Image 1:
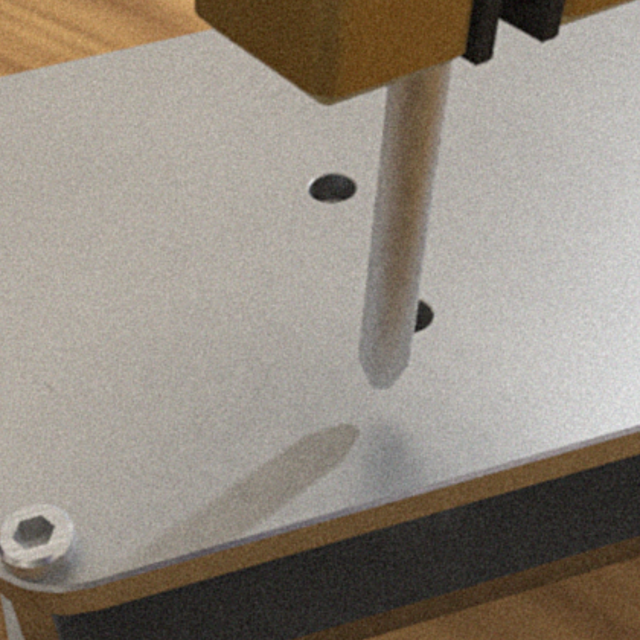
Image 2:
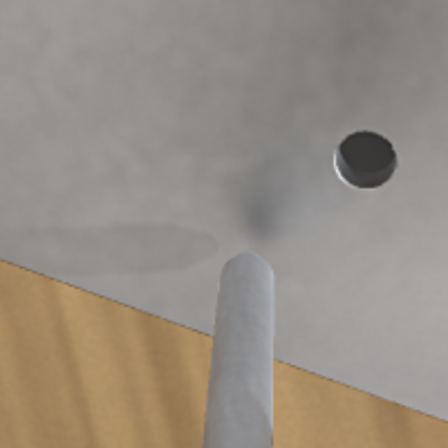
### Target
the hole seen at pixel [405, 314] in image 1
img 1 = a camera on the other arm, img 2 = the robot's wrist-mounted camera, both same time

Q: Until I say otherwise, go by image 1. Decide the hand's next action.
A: Tilt the gripped part's back end 6° left and 4° to the near side, pivoting on its tip. Shift the gripped part 0.0024 m right and 0.0129 m to the far side. Then push it straight in.
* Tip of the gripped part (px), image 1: [380, 380]
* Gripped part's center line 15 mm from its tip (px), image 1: [397, 248]
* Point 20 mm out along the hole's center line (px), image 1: [406, 153]
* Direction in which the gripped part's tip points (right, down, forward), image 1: [-0.02, 0.78, 0.62]
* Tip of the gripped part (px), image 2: [247, 263]
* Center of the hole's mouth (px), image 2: [365, 160]
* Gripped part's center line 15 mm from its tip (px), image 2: [242, 359]
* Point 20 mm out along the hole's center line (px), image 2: [349, 267]
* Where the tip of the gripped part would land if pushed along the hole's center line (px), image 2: [254, 244]
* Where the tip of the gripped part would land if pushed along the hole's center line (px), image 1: [381, 408]
